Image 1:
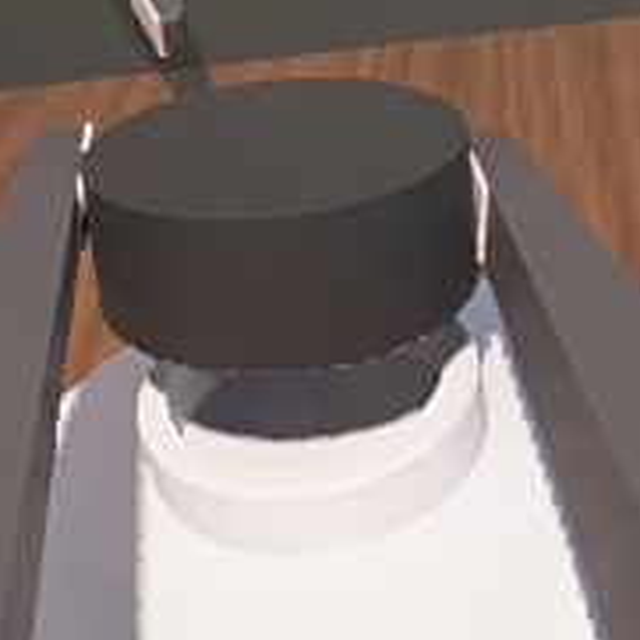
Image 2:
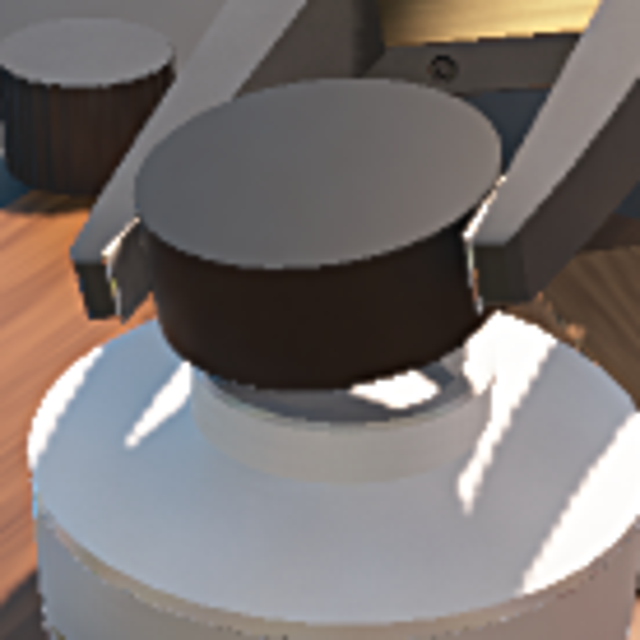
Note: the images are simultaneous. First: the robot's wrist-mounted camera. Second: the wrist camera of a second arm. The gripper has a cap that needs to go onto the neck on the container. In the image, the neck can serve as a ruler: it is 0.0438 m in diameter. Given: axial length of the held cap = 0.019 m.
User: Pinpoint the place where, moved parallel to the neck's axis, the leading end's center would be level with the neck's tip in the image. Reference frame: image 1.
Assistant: (304, 349)

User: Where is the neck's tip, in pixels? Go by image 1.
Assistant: (303, 371)

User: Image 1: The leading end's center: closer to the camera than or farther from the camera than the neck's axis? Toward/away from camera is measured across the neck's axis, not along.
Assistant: Farther

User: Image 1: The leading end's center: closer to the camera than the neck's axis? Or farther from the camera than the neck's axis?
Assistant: Farther

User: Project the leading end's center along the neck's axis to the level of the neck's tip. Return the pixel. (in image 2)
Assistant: (330, 360)

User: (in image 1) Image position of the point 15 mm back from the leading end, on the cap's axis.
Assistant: (274, 167)

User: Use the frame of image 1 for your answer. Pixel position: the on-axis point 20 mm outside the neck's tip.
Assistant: (272, 235)

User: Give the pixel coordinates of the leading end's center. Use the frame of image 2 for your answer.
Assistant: (331, 290)

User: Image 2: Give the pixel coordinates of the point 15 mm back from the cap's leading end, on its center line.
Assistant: (319, 192)

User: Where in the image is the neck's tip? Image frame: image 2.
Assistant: (342, 345)

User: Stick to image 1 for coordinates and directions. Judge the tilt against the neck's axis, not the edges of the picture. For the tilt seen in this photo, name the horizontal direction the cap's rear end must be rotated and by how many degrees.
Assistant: Left, 6°

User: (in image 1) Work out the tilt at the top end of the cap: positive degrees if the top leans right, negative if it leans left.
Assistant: +6°

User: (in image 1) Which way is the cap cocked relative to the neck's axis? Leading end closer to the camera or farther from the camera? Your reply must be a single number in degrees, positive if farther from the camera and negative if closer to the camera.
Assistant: -6

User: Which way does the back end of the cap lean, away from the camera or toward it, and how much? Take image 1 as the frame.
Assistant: Away from the camera, 6 degrees.

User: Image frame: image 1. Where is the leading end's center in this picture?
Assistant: (287, 278)
